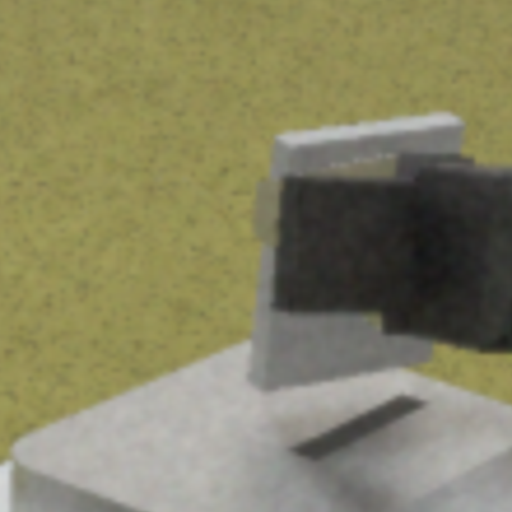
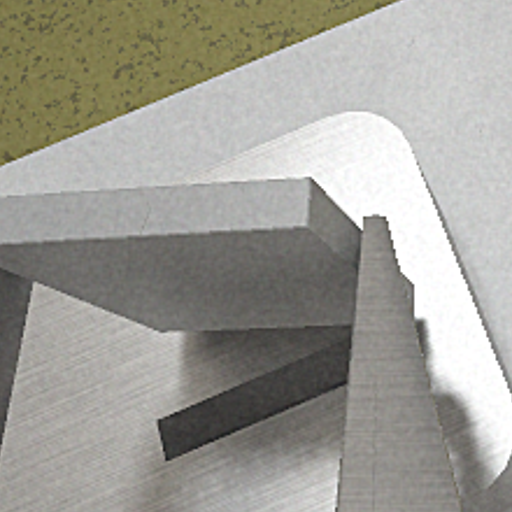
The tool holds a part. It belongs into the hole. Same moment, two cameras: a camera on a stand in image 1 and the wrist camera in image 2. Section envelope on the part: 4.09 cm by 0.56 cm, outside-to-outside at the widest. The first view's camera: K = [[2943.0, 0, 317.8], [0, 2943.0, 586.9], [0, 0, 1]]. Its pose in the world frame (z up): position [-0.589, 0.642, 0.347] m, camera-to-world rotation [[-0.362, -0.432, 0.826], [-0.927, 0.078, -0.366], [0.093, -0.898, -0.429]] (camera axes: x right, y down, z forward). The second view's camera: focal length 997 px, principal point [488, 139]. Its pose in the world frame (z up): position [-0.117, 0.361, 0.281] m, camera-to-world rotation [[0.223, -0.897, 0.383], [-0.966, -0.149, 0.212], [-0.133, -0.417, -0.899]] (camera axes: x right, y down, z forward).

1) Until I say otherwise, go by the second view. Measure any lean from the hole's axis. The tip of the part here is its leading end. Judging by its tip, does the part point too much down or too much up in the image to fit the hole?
up
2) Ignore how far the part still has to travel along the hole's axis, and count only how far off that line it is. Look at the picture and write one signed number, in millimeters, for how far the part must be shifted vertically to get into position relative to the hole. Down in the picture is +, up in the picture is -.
+10.6 mm
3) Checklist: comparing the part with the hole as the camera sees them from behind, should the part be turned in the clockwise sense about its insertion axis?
No
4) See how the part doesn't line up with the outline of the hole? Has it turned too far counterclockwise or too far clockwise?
clockwise
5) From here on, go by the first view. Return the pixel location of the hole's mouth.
[360, 426]
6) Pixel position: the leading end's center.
[340, 372]
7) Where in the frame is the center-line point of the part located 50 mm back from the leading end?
[370, 135]
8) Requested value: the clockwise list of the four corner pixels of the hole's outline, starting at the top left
[286, 450], [402, 393], [431, 403], [315, 461]
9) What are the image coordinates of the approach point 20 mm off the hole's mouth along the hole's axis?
[370, 331]
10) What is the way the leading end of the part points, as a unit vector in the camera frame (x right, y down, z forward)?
[-0.11, 0.87, 0.48]
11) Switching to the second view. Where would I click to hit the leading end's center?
[286, 309]
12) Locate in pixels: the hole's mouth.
[285, 387]
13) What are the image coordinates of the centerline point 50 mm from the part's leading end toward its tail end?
[133, 216]
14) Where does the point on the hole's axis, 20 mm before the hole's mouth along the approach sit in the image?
[240, 359]
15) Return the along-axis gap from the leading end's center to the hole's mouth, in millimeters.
7.2 mm
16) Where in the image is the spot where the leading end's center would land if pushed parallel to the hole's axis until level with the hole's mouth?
[300, 321]
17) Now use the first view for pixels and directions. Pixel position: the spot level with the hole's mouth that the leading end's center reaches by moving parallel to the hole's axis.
[336, 405]
